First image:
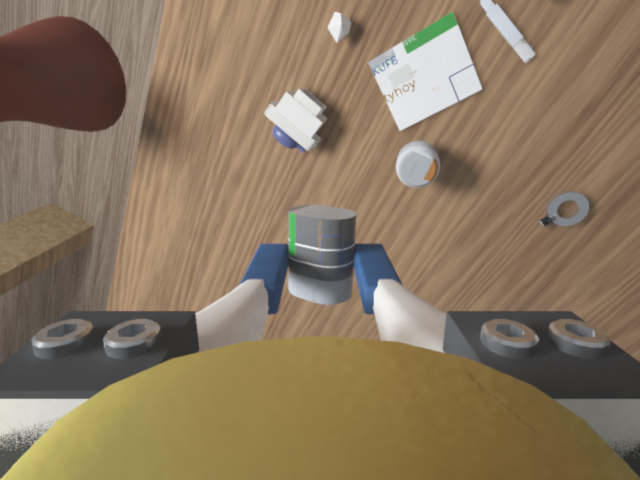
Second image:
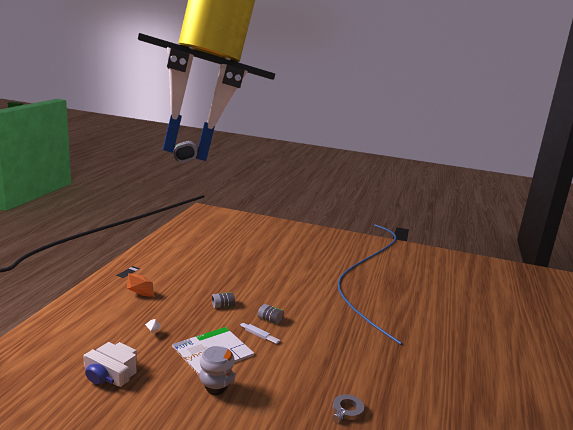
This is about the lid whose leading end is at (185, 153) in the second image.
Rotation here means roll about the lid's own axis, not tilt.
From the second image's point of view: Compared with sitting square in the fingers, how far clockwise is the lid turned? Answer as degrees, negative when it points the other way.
-31
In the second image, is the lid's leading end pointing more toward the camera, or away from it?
toward
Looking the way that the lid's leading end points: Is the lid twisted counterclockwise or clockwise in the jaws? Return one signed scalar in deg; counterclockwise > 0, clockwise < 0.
-31
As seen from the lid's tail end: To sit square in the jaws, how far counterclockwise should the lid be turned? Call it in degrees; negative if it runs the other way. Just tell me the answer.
31
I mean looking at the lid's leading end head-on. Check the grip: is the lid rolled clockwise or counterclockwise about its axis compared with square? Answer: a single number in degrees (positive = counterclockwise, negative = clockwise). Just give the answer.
31
